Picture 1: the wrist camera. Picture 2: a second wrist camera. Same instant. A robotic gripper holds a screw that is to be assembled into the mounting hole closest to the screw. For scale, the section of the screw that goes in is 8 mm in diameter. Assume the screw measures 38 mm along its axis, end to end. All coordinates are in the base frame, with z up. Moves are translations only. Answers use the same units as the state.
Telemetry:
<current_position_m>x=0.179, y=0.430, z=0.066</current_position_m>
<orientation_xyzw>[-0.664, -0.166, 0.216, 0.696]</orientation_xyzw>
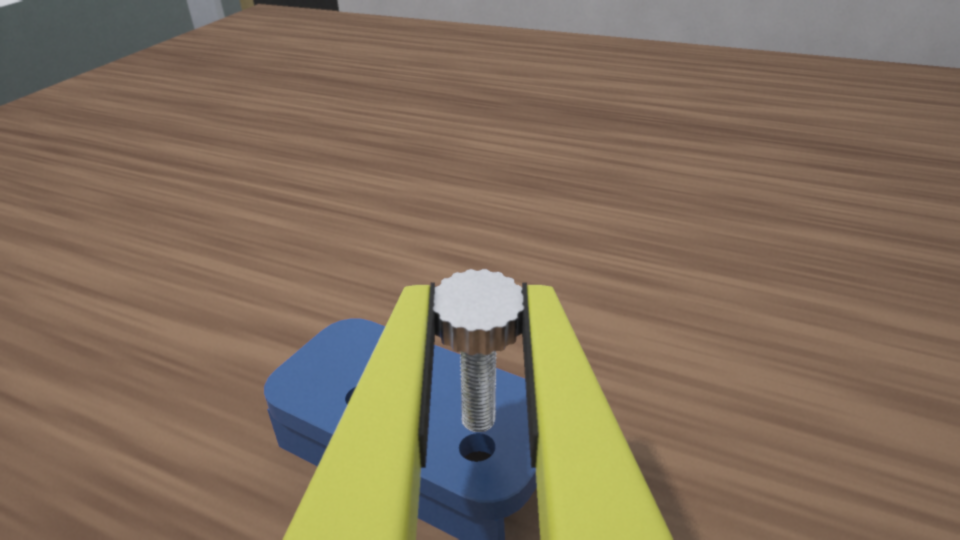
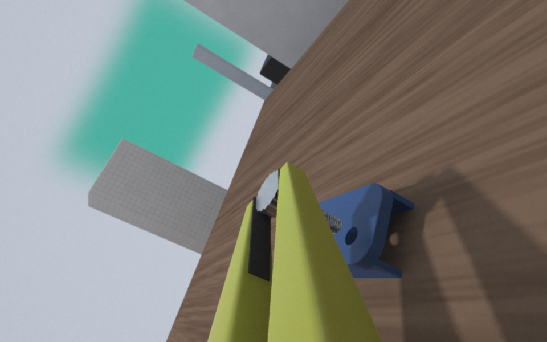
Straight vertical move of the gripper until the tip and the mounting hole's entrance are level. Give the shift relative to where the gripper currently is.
x=0.000, y=0.000, z=-0.009

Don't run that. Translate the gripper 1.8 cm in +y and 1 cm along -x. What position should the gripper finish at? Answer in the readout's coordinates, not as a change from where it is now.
x=0.169, y=0.448, z=0.066
